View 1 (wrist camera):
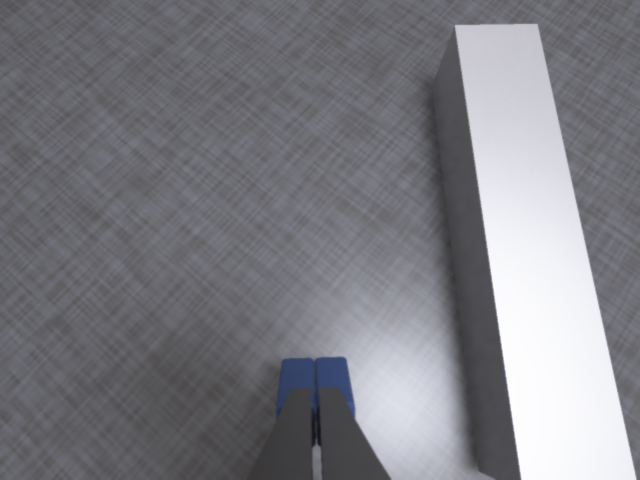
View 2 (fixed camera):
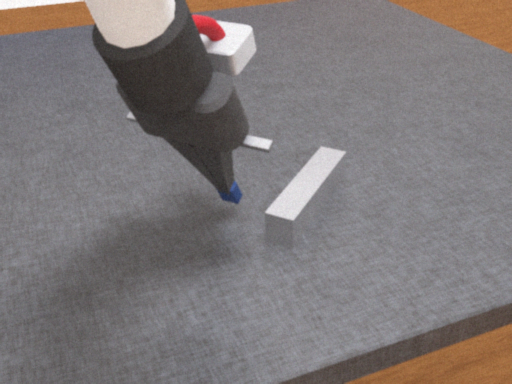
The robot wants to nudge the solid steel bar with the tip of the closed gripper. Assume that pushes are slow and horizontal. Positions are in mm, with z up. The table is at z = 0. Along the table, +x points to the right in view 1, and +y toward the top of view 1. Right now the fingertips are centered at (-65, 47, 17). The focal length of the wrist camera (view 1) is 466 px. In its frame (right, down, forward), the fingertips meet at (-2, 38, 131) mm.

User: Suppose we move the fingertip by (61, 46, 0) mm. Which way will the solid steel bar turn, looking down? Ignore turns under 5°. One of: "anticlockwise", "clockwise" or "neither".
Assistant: neither
